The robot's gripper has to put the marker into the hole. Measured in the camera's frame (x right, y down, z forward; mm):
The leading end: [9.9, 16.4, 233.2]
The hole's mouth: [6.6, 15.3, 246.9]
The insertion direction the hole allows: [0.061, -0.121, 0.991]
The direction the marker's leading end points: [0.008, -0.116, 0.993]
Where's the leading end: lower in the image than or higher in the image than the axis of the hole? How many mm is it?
0.6 mm higher
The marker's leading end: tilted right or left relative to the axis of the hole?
left
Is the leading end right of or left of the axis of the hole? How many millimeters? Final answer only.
4.1 mm right
